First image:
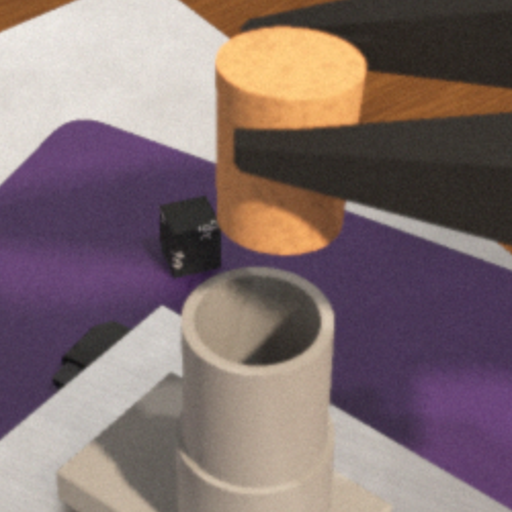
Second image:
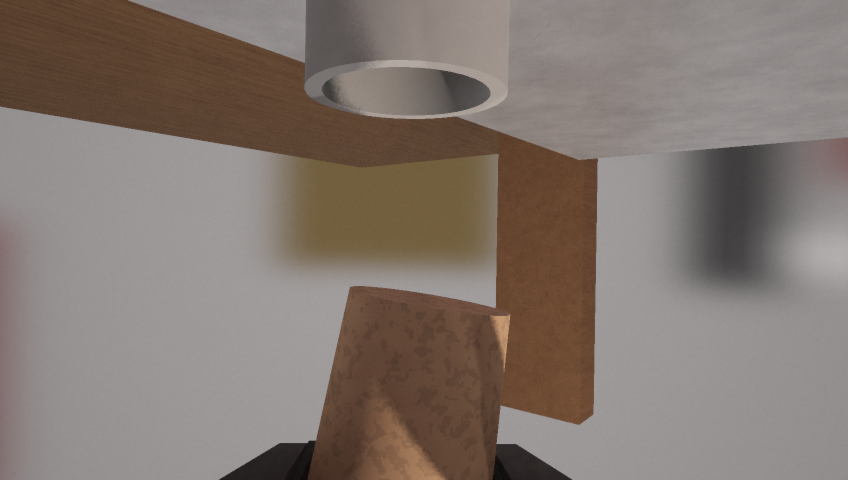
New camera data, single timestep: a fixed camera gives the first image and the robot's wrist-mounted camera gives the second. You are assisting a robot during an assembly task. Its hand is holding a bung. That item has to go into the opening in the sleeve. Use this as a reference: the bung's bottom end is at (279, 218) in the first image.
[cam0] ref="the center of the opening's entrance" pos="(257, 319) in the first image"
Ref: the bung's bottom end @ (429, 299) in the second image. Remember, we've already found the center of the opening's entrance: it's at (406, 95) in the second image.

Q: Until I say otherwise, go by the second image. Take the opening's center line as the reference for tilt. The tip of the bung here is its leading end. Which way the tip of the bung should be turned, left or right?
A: It should be turned to the left.

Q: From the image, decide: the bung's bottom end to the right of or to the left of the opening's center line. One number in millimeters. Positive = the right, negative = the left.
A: 4.9

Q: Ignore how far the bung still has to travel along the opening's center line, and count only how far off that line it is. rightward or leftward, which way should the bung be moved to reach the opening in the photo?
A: leftward

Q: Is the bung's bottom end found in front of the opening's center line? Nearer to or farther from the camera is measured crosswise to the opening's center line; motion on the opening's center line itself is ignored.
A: Yes

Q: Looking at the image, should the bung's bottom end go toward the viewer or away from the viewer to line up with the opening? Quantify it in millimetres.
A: Away, 4.5 mm

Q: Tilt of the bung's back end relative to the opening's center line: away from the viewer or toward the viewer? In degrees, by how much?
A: Toward, 2°

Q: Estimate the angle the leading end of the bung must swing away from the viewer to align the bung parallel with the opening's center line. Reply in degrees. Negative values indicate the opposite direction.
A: -2
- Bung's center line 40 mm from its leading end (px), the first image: (290, 67)
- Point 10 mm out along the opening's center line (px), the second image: (405, 147)
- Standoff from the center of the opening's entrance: 38.2 mm
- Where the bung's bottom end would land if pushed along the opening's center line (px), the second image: (433, 88)
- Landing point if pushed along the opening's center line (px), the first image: (276, 334)
